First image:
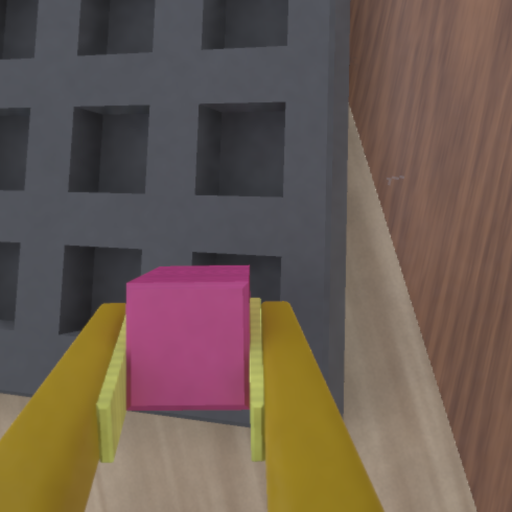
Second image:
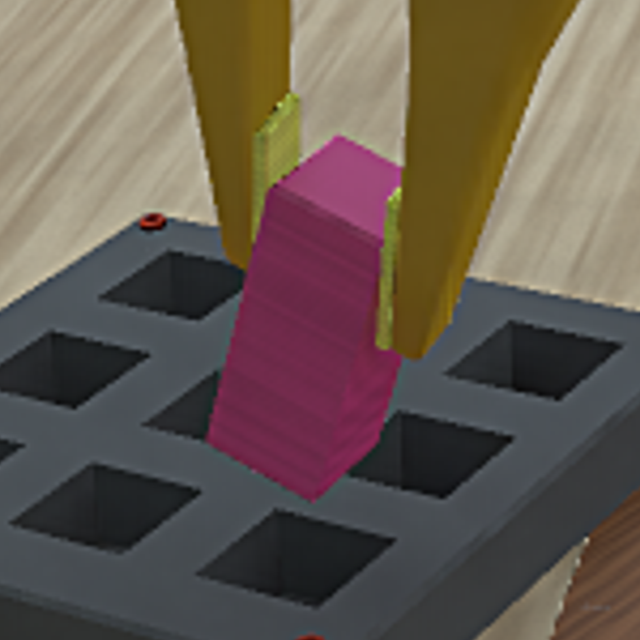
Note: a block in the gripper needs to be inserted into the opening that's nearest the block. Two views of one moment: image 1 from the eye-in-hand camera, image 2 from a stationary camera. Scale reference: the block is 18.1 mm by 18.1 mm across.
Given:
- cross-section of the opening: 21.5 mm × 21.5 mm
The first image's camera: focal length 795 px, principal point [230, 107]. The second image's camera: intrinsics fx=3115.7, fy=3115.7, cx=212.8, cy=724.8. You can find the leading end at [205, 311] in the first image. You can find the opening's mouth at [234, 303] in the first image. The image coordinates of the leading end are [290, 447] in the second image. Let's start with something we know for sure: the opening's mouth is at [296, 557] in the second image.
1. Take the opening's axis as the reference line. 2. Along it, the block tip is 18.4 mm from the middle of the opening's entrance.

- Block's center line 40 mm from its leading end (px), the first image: [190, 341]
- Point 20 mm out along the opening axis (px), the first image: [197, 310]
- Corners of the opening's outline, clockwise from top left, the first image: [192, 251], [281, 256], [278, 357], [188, 348]
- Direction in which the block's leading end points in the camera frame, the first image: [0.03, 0.14, 0.99]
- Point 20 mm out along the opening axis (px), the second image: [285, 435]
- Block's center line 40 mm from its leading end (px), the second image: [352, 219]
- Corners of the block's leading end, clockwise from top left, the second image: [212, 447], [272, 394], [367, 447], [310, 501]
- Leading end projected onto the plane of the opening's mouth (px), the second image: [301, 559]
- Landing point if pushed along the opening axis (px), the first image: [238, 304]
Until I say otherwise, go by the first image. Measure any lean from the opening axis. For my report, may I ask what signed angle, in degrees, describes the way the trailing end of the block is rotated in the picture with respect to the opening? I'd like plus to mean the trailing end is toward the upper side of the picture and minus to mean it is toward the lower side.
-5°
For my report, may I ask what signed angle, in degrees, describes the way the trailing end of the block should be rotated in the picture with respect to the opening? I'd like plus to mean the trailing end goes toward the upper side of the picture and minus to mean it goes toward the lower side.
+5°
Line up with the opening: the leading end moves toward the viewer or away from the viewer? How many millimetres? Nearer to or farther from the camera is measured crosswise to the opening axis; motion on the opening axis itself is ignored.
Away, 0.9 mm
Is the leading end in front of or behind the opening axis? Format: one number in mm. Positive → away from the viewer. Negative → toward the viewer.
-0.9
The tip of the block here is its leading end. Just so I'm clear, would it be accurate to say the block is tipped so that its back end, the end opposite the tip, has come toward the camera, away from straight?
Yes
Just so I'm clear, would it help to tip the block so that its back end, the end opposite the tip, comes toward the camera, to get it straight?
No
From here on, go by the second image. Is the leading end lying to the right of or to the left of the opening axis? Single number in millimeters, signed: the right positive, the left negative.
0.7
